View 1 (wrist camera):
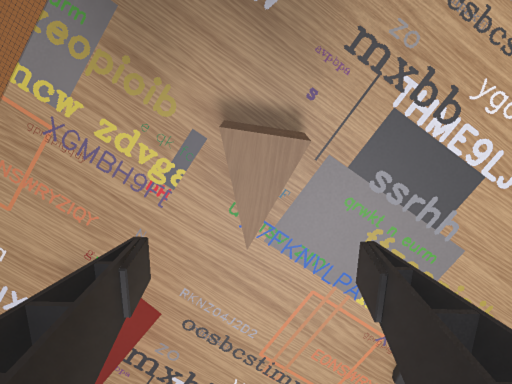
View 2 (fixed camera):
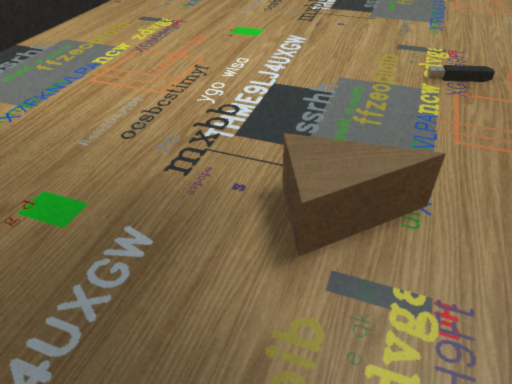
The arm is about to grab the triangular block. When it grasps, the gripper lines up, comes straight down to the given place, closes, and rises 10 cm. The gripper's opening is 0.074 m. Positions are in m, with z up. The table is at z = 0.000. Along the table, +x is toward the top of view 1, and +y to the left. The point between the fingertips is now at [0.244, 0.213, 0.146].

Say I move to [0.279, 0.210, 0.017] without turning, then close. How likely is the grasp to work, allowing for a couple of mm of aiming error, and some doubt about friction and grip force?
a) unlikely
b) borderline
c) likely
b
